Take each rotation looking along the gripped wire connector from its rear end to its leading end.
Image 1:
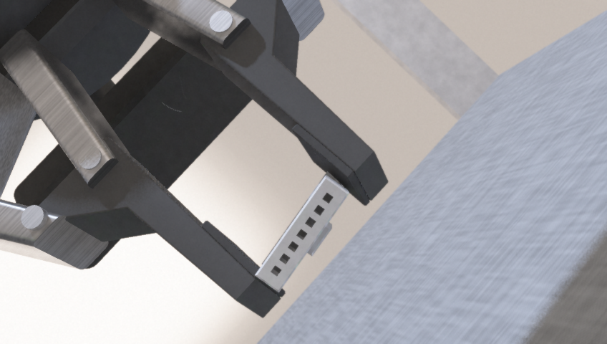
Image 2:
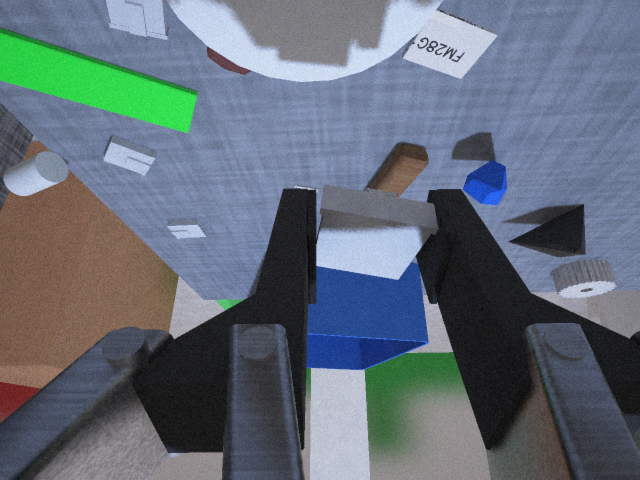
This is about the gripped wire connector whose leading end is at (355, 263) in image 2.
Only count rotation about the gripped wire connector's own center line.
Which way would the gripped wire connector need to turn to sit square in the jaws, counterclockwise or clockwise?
Counterclockwise
